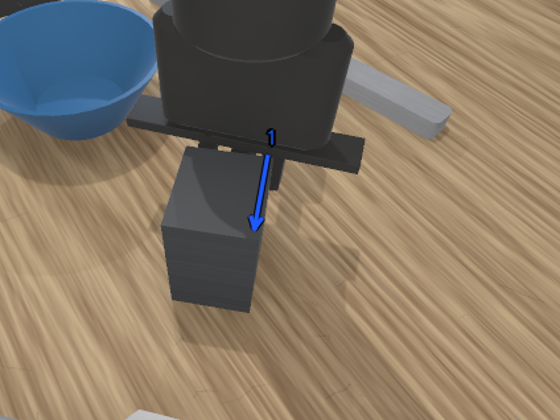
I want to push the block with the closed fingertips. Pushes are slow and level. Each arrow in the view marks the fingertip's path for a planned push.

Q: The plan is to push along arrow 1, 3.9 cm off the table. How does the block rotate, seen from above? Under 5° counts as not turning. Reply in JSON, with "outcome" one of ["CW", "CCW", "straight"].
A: {"outcome": "CW"}
